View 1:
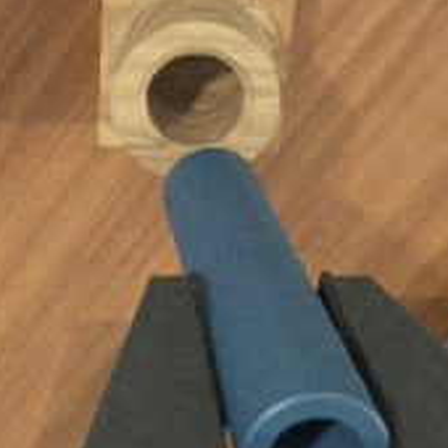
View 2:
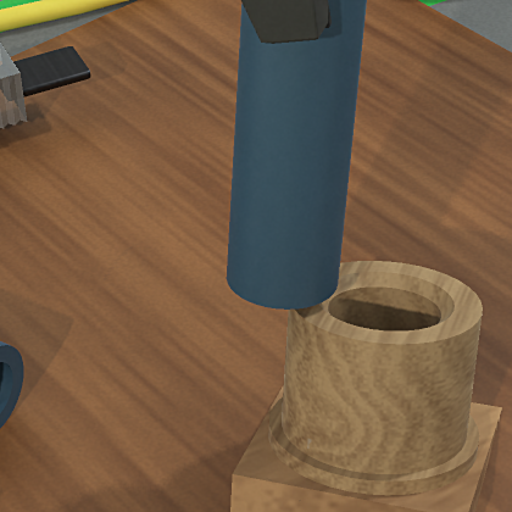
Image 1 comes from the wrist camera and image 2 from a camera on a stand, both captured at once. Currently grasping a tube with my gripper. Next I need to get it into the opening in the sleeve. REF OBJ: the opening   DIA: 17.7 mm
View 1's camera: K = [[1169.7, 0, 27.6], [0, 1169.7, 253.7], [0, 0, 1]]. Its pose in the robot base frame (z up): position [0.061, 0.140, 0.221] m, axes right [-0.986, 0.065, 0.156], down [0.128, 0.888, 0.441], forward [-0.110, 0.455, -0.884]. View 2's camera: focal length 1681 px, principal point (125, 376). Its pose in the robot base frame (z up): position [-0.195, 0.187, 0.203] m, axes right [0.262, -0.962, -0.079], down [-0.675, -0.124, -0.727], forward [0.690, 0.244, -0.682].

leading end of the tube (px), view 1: (210, 192)
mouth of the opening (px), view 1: (194, 104)
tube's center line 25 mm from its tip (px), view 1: (232, 247)
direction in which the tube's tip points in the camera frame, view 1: [0.00, -0.41, 0.91]
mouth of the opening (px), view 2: (385, 300)
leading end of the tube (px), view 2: (282, 278)
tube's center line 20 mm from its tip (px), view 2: (291, 165)
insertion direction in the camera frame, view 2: [-0.01, 0.88, 0.47]
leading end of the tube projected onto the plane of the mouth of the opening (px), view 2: (281, 294)
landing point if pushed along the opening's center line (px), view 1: (210, 186)
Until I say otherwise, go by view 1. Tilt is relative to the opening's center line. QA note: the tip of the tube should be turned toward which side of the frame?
Right
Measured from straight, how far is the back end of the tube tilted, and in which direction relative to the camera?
1.7°, toward the camera
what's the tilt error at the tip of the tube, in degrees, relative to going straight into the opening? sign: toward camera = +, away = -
-1.7°
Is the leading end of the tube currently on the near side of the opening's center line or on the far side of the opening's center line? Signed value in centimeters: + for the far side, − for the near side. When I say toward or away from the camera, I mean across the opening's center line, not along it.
1.61
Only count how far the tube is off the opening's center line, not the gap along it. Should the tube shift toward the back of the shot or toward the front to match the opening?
Toward the front
